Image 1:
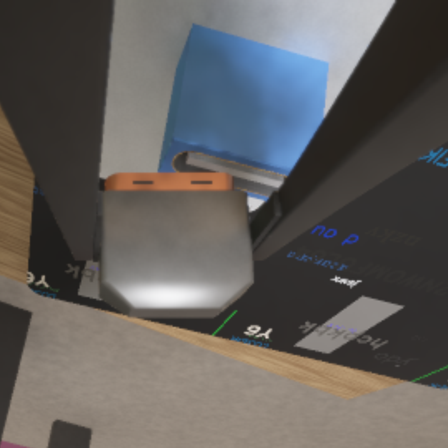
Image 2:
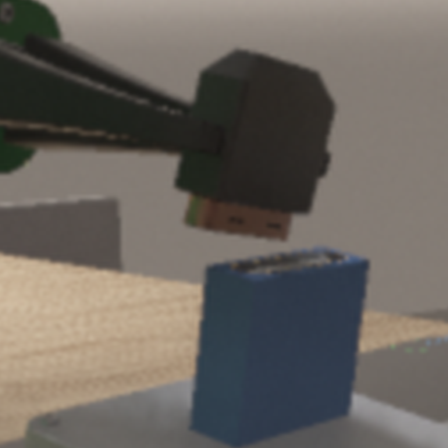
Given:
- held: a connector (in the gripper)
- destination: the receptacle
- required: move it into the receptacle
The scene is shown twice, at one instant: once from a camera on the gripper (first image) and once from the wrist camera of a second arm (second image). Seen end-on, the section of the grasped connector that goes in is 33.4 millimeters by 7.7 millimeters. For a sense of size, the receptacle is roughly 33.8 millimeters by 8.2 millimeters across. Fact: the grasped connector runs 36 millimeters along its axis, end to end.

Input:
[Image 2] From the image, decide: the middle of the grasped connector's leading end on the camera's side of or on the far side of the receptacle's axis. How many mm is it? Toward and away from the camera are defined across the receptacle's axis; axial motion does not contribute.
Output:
Camera's side, 12.9 mm

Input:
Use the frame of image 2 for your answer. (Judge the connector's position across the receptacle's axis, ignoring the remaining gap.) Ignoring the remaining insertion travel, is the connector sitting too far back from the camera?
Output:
No.
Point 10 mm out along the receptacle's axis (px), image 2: (295, 216)
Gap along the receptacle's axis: 7.8 mm

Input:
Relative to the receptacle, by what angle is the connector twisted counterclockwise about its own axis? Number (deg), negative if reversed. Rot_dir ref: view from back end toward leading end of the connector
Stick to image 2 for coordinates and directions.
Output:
7

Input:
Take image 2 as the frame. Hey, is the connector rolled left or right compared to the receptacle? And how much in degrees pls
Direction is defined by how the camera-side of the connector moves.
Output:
Right, 7°

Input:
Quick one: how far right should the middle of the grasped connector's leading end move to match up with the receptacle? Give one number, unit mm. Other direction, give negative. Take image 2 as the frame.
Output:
11.9

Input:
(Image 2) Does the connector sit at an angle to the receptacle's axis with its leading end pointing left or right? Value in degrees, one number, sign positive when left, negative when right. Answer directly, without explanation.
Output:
7

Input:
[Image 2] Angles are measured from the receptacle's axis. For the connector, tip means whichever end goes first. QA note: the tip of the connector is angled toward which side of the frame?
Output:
Left

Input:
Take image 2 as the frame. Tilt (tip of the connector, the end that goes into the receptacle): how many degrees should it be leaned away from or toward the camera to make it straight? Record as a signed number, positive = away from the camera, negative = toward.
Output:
8°

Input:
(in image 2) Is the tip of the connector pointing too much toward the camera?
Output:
Yes
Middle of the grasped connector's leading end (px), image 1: (168, 181)
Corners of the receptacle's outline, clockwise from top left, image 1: (180, 148), (301, 180), (283, 199), (169, 170)
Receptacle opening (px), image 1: (234, 175)
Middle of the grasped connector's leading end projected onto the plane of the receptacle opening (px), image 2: (232, 269)
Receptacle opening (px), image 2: (290, 261)
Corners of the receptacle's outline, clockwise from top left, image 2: (224, 266), (323, 249), (352, 258), (254, 275)
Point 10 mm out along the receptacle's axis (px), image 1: (229, 207)
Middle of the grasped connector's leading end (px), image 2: (236, 232)
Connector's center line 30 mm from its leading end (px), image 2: (271, 89)
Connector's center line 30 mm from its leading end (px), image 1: (173, 290)
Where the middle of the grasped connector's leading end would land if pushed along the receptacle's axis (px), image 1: (173, 156)
